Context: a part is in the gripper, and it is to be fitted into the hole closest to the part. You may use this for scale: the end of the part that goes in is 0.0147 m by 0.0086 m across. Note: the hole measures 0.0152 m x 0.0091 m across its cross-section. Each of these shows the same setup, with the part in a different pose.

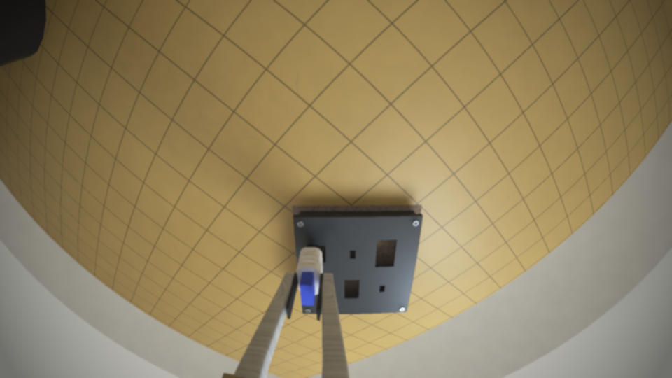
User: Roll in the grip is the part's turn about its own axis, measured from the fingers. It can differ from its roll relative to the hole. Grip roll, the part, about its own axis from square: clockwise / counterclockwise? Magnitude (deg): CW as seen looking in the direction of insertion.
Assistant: 0 deg
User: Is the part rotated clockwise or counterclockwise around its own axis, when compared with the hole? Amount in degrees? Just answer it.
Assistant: 0 deg
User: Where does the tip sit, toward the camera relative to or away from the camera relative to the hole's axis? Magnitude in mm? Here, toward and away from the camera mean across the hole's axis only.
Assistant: Toward, 3.6 mm
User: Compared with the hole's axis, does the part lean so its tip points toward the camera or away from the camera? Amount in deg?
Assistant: Toward, 1 deg
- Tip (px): (313, 251)

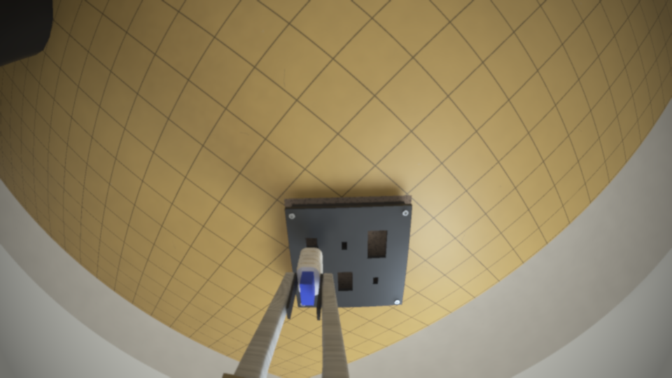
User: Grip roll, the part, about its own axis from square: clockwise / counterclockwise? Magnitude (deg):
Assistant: 0 deg
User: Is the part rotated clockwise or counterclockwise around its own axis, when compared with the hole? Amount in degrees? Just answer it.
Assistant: Clockwise, 2 deg
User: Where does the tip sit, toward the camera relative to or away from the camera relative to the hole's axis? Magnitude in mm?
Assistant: Away, 0.2 mm
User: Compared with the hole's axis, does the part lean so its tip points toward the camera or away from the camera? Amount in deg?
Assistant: 0 deg
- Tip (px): (313, 252)

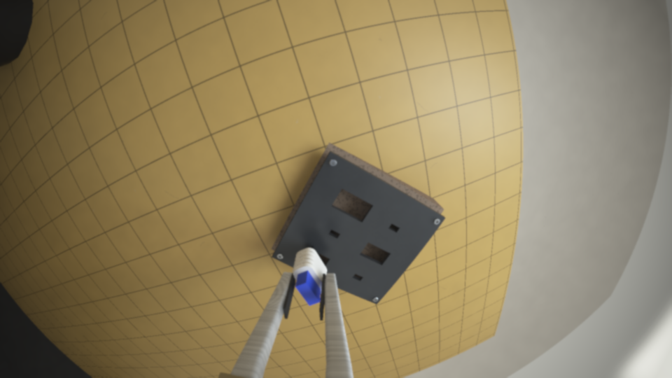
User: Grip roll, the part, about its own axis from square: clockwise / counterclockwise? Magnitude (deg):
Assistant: Counterclockwise, 26 deg
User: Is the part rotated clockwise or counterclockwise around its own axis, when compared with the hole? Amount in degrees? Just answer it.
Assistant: Clockwise, 34 deg
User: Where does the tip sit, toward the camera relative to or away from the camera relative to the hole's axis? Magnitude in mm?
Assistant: Toward, 5.1 mm
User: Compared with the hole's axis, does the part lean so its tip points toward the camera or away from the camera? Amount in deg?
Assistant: Away, 2 deg
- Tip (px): (312, 253)

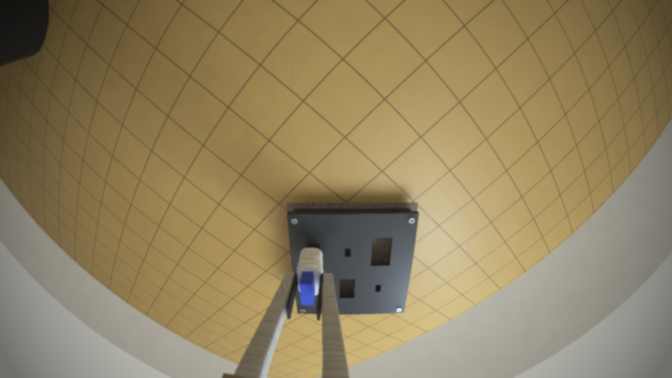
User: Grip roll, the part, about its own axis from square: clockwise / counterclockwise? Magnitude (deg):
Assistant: 0 deg
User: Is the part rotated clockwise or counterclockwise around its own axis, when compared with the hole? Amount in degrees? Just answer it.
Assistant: 0 deg
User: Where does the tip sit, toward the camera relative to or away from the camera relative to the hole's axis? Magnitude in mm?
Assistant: 0.0 mm
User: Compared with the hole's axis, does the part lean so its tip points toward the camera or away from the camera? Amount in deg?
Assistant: 0 deg
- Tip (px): (313, 252)
